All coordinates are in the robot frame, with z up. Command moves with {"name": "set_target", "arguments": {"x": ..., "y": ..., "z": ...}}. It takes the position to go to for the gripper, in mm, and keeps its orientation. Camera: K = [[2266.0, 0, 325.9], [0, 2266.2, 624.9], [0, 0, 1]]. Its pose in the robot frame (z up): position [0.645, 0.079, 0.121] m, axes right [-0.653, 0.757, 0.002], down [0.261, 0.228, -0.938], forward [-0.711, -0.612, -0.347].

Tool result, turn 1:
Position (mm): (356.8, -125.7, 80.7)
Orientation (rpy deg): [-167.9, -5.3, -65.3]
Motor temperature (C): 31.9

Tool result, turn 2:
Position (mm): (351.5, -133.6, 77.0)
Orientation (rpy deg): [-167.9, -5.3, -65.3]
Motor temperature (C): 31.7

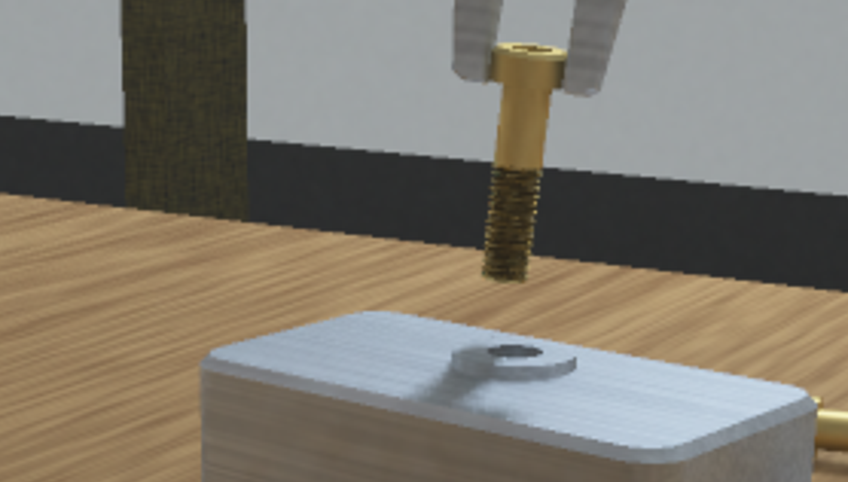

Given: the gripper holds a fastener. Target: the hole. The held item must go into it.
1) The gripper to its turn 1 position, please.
{"name": "set_target", "arguments": {"x": 356.8, "y": -125.7, "z": 80.7}}
